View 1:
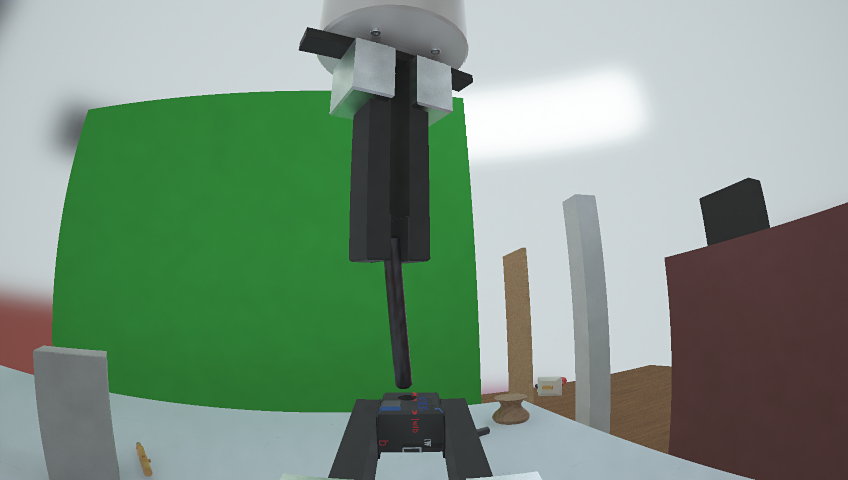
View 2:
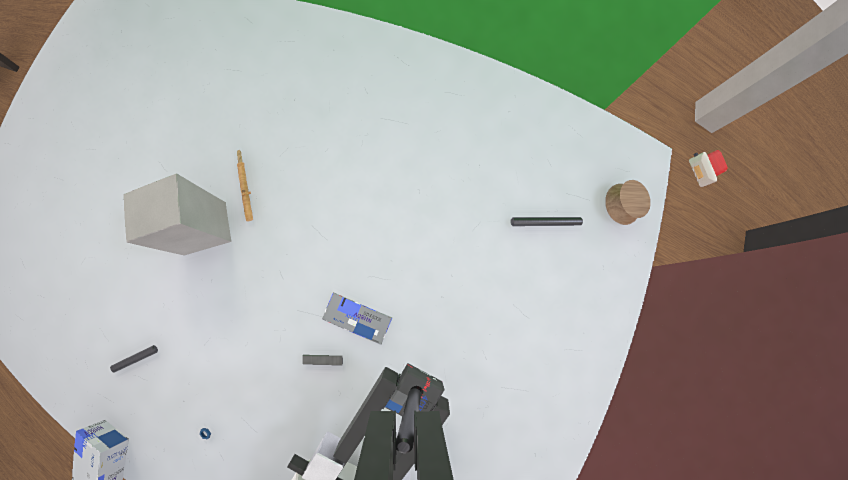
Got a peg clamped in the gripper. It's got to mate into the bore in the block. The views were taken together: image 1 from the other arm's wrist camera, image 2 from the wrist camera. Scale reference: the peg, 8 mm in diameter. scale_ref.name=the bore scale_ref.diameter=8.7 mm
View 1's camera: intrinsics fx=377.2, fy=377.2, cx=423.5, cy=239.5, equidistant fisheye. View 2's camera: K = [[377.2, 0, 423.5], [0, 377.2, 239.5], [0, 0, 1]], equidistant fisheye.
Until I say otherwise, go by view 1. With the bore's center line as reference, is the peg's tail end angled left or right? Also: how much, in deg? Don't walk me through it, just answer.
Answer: Left, 4 degrees

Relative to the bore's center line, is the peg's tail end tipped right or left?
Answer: Left

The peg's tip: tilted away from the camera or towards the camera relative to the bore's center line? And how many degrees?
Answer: Away, 3 degrees
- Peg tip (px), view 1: (404, 387)
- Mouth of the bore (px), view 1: (407, 397)
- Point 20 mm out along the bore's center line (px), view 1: (406, 356)
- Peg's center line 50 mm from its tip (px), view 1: (394, 280)
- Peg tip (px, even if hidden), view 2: (414, 393)
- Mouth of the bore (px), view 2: (416, 392)
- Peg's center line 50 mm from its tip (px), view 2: (407, 428)
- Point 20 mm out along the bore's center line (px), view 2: (417, 403)
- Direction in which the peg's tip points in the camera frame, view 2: [0.05, 0.05, 1.00]
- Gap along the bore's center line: 5.1 mm
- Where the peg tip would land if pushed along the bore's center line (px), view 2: (414, 391)
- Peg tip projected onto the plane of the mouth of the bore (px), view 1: (404, 397)
